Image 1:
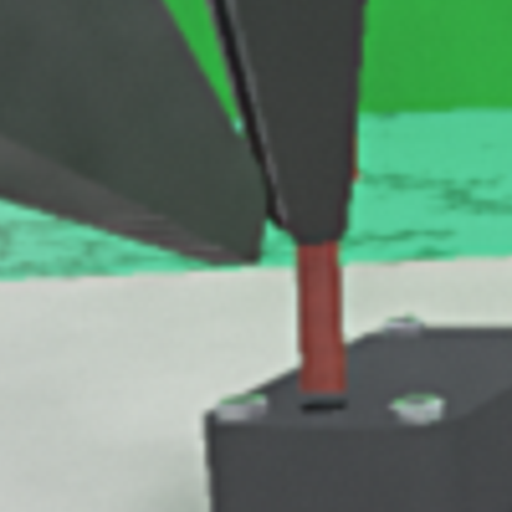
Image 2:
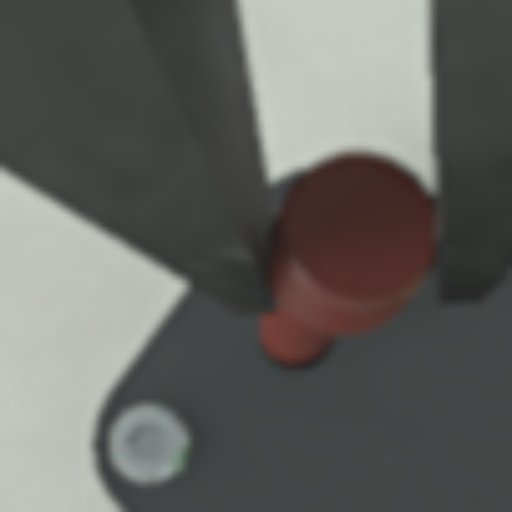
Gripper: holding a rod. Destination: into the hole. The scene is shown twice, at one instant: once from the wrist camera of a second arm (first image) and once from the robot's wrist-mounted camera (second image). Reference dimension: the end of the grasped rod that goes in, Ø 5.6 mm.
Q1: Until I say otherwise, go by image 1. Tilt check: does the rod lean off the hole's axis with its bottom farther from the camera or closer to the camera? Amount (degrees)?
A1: 11° closer
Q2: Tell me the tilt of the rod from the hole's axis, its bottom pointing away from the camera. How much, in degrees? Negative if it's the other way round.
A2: -11
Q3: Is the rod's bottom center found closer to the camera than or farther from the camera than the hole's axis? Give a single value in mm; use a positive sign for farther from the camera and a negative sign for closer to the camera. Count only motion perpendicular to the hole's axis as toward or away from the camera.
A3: 0
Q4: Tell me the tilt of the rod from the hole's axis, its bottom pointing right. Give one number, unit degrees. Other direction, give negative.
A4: -2
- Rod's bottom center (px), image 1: (323, 391)
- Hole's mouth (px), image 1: (324, 406)
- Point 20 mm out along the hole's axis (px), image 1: (311, 244)
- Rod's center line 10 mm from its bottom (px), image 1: (320, 308)
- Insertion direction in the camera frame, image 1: [0.05, 0.99, 0.14]
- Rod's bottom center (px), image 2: (295, 328)
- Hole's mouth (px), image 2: (297, 334)
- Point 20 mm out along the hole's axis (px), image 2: (279, 263)
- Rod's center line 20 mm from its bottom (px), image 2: (330, 275)
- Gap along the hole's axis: 2 mm
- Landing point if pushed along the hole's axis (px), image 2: (296, 334)
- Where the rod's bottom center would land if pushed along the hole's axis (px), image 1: (324, 406)
